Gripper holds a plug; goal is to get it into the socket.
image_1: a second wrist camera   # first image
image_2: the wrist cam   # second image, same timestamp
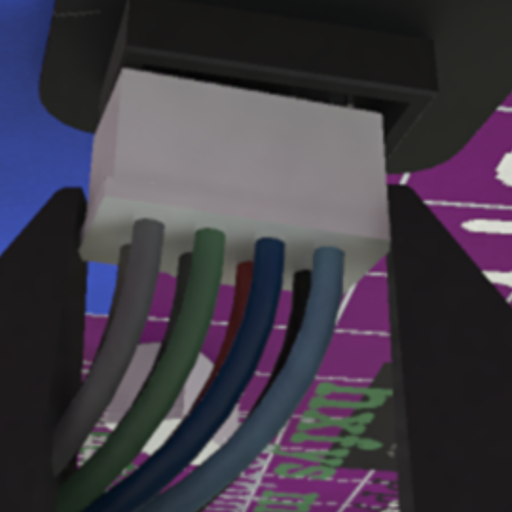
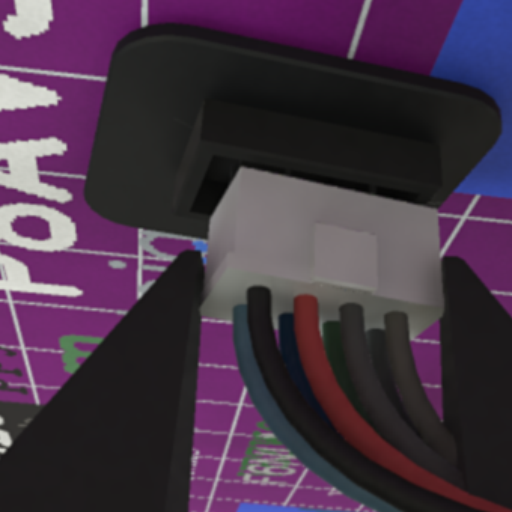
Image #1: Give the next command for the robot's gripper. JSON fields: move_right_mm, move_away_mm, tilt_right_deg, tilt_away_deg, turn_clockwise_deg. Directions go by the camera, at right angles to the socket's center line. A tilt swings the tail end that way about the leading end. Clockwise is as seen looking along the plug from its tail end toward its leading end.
{"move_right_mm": 2.7, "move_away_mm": 0.8, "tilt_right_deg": 0, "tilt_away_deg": 0, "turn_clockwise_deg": -3}
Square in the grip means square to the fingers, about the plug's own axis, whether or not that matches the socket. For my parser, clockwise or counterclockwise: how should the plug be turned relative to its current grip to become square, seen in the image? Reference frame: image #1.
counterclockwise
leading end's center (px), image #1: [233, 123]
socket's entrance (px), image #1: [259, 120]
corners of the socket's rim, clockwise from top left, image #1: [143, 63], [410, 103], [361, 170], [118, 137]
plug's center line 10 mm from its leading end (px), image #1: [232, 210]
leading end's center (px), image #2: [321, 212]
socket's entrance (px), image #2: [301, 203]
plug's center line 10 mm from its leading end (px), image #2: [320, 280]
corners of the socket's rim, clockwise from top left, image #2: [213, 154], [420, 193], [378, 245], [189, 211]
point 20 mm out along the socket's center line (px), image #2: [297, 345]
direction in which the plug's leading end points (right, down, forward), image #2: [0.05, -0.82, 0.56]
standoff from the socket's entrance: 0.9 mm
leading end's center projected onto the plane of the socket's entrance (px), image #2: [321, 207]
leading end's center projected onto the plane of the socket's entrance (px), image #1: [233, 116]
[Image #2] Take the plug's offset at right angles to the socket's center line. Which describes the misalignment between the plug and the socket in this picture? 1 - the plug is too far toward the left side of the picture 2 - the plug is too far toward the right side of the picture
2
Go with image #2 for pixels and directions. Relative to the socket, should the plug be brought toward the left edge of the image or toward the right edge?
It should be brought toward the left edge.
